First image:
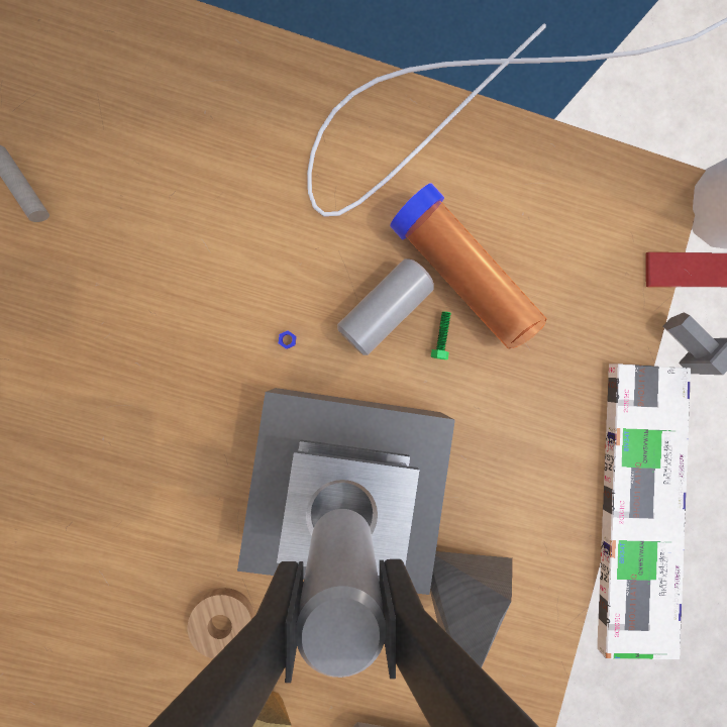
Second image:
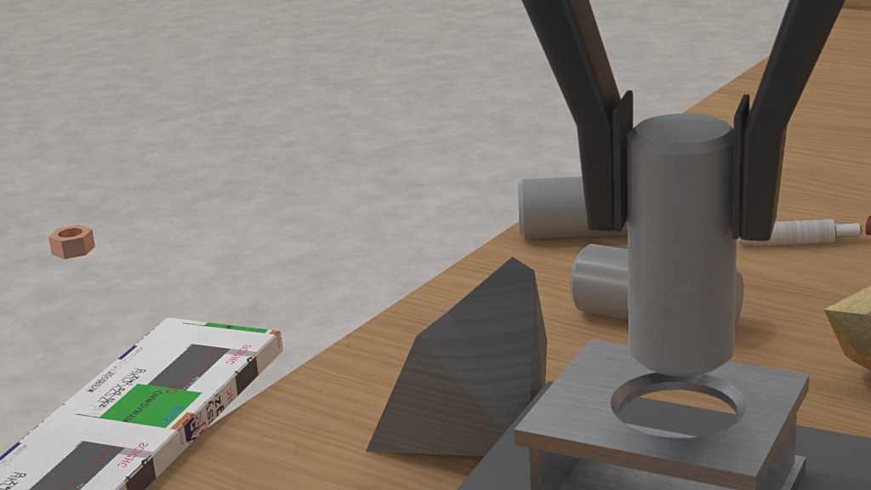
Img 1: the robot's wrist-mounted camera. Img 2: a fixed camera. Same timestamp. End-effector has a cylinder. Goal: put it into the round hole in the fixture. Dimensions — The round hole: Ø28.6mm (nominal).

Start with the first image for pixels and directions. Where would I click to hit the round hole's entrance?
(341, 515)
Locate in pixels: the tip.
(341, 536)
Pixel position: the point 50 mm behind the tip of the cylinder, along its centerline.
(341, 616)
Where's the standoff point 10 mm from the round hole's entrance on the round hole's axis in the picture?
(341, 525)
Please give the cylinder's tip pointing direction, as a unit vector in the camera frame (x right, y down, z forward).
[-0.05, 0.01, 1.00]
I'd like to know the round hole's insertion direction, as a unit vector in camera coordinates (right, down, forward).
[-0.05, 0.01, 1.00]
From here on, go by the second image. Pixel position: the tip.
(681, 355)
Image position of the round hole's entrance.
(678, 402)
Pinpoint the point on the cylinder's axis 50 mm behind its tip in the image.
(682, 160)
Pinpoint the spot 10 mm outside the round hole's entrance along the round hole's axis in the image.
(678, 366)
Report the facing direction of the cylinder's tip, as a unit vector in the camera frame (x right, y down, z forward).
[0.06, 0.92, 0.39]
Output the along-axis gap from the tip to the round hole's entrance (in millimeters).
10.6 mm
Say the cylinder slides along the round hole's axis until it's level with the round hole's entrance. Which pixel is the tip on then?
(681, 394)
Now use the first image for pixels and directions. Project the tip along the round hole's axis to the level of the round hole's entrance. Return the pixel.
(341, 525)
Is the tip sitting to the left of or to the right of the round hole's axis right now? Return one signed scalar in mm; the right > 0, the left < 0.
0.0
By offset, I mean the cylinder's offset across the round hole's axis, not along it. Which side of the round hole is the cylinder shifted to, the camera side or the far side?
The far side, 4.5 mm.
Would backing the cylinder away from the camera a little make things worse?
Yes
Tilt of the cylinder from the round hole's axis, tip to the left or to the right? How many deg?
0°
